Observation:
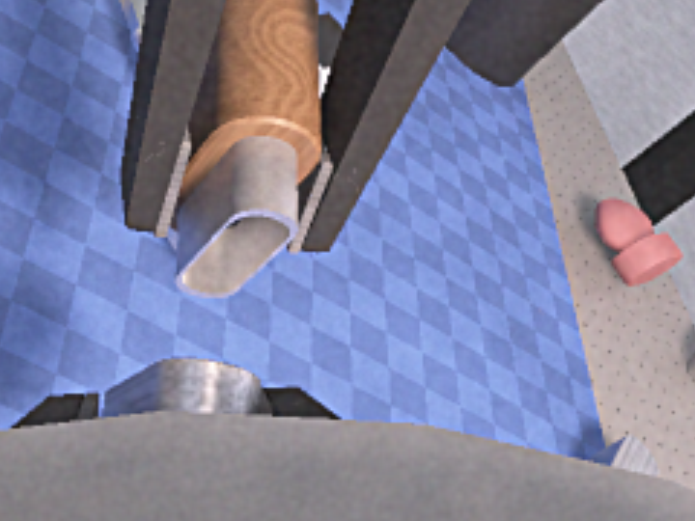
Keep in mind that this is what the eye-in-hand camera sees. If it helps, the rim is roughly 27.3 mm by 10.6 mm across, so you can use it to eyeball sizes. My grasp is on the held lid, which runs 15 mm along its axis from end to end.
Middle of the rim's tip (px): (233, 257)
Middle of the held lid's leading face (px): (179, 387)
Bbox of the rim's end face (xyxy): [175, 209, 297, 298]
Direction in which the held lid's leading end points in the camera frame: [0.13, -0.95, 0.28]
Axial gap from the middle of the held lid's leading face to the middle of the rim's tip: 22.5 mm
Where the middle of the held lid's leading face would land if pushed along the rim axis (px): (185, 251)
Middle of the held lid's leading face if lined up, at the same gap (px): (230, 392)

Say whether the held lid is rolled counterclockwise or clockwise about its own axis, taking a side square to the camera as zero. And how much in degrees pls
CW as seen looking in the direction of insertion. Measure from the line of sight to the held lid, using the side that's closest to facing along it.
22° clockwise

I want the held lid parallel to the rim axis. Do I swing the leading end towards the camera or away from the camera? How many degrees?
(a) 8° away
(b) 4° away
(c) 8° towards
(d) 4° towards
a

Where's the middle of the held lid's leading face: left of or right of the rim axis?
Left

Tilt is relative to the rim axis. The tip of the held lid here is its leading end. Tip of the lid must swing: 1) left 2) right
1

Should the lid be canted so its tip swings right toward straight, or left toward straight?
Left

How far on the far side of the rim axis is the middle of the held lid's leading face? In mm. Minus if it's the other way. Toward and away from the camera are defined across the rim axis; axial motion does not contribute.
-1.2

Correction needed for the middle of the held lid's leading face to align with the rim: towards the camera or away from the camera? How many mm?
1.2 mm away

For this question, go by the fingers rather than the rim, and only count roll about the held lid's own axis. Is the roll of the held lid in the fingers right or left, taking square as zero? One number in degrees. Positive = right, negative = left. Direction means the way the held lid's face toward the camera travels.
+24

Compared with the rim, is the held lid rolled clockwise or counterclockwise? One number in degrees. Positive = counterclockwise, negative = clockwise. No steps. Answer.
0
